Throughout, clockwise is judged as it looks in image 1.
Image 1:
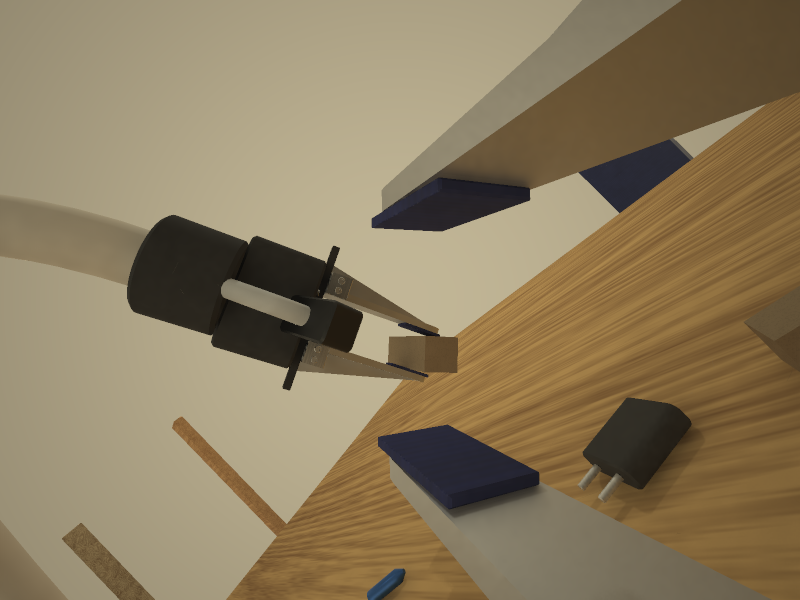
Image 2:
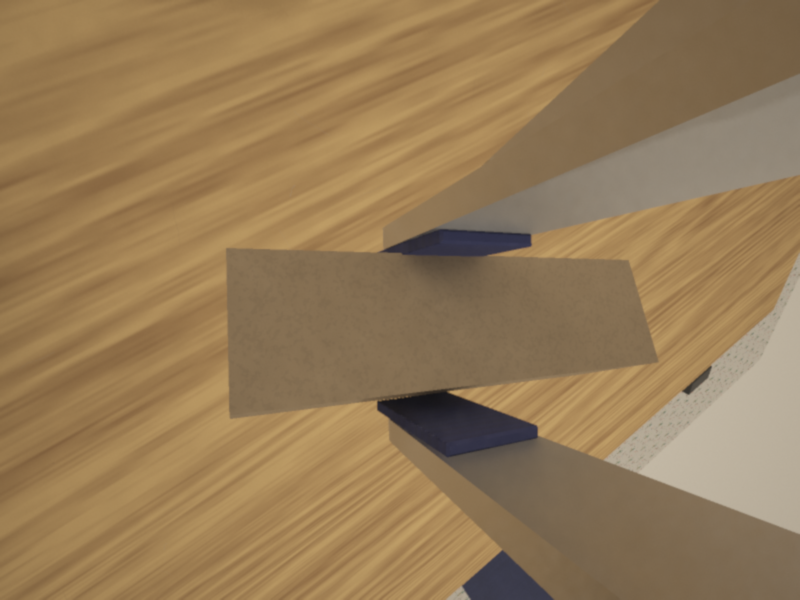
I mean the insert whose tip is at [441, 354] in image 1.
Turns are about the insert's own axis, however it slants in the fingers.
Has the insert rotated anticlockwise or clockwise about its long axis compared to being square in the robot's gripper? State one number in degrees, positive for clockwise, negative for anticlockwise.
-16
